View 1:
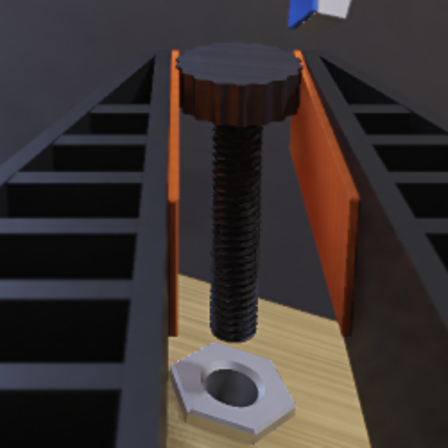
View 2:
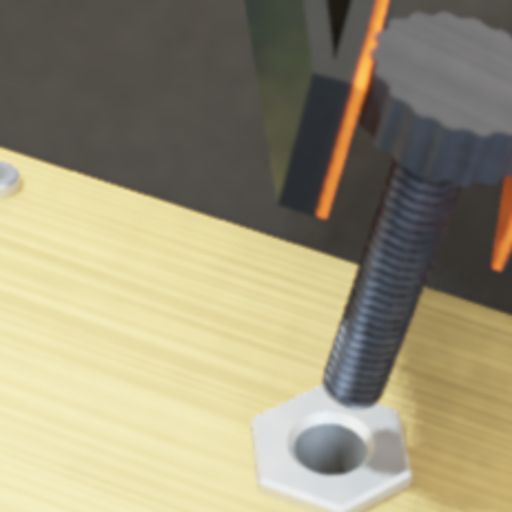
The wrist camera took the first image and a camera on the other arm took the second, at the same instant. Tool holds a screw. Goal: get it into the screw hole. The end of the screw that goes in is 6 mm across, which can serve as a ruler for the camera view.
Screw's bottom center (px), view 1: (233, 329)
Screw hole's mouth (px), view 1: (233, 383)
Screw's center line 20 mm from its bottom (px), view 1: (236, 183)
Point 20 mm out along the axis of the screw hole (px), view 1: (265, 246)
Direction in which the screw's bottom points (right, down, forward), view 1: [0.00, 0.96, 0.29]
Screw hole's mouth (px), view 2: (330, 443)
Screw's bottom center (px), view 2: (351, 387)
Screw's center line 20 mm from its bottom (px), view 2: (409, 223)
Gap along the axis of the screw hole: 7.9 mm
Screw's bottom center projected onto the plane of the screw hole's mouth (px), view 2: (346, 445)
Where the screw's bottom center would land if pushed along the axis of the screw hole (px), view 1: (221, 381)
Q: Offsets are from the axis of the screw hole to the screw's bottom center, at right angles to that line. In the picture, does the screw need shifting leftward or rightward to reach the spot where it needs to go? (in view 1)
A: It needs shifting rightward.
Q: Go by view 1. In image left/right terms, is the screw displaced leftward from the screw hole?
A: Yes
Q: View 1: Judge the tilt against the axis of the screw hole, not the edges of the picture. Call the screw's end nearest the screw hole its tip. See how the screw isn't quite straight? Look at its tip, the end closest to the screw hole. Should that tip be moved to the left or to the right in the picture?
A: Left
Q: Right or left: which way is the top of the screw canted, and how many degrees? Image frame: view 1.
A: Left, 10.0 degrees
